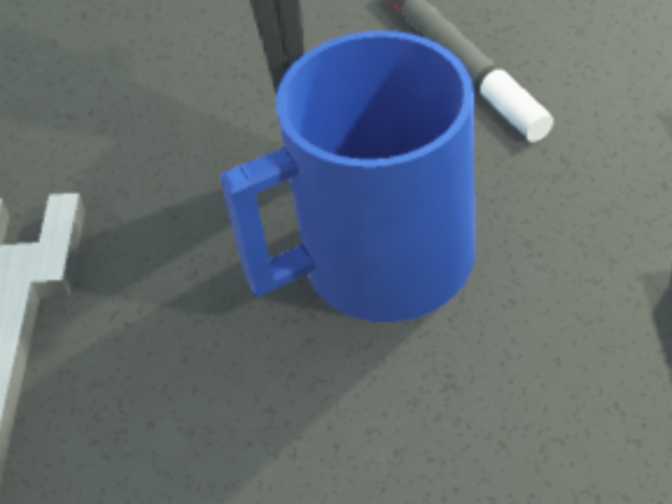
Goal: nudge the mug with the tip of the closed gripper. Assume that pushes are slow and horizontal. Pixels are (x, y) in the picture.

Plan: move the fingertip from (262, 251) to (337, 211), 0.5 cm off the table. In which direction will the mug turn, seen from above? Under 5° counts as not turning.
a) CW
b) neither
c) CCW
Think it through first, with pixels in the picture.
In the picture, it goes mostly right.
The center of mass is at (371, 195). Projected to the push's height, it's at (377, 250).
The push's line passes above the center of mass.
Pushing right, above the center of mass, turns it clockwise.
Answer: a
